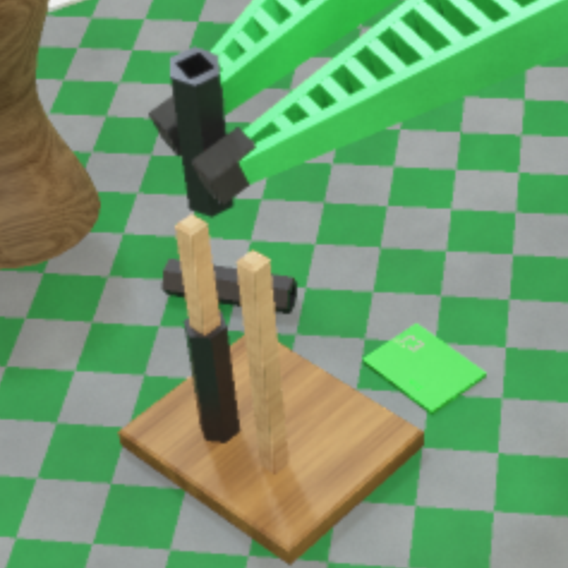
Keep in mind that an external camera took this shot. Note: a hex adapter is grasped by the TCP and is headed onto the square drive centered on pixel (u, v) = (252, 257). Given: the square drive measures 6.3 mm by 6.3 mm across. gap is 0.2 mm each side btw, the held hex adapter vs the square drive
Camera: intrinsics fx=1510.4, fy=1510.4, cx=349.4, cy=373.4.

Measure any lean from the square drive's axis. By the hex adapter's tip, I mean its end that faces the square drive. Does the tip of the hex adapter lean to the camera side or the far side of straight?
It leans to the far side, by 8°.
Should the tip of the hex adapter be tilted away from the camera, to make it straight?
No
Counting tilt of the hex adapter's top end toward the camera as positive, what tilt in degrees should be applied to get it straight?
-8°
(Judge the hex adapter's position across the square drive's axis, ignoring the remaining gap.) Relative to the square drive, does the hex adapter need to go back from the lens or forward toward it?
Forward toward the lens, 2.7 mm.
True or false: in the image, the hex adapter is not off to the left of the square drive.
False
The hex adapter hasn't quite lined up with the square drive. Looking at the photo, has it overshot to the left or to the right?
It has overshot to the left.
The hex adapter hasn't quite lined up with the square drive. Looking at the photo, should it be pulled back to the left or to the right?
It should be pulled back to the right.
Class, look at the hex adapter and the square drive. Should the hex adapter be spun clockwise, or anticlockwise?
anticlockwise
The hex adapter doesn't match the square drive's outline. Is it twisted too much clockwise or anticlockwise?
clockwise
